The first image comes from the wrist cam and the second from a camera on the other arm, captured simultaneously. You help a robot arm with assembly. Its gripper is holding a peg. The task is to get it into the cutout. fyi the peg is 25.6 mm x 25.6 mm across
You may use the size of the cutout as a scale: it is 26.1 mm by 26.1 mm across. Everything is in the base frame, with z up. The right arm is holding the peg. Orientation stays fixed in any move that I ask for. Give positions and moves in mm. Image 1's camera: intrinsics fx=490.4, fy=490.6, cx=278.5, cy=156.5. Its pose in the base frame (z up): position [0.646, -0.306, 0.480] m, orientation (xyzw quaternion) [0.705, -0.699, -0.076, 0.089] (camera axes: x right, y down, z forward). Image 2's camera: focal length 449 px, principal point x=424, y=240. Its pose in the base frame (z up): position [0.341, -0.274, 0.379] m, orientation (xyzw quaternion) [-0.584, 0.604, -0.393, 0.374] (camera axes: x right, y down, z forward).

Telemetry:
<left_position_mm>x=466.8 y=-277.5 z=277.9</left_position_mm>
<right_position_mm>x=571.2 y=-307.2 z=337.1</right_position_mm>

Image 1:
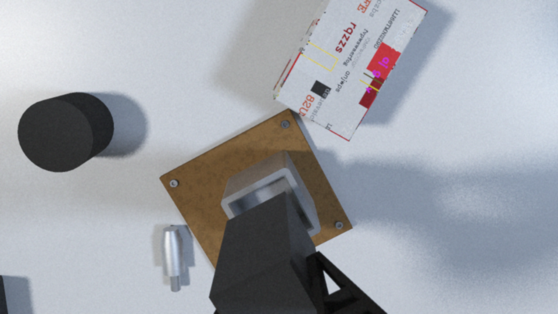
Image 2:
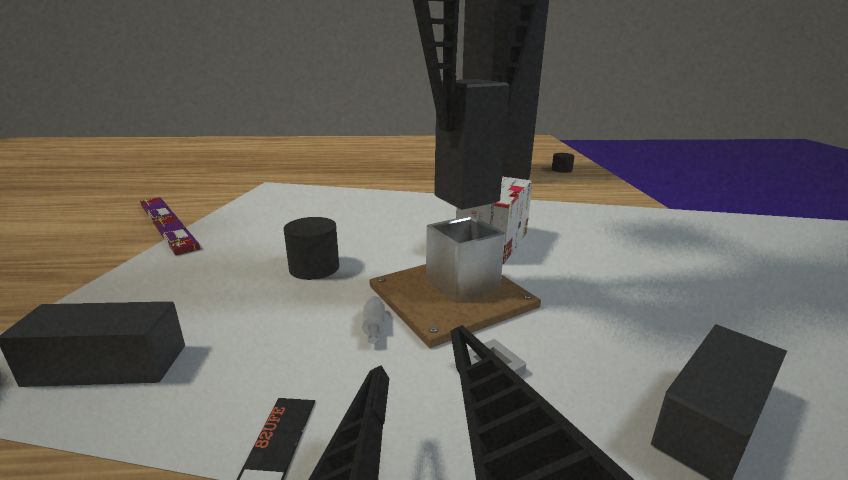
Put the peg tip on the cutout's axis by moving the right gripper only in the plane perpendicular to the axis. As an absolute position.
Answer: x=571.3 y=-307.2 z=337.1

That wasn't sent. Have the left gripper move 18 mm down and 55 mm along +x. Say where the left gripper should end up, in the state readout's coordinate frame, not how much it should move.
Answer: x=521.8 y=-277.5 z=259.9
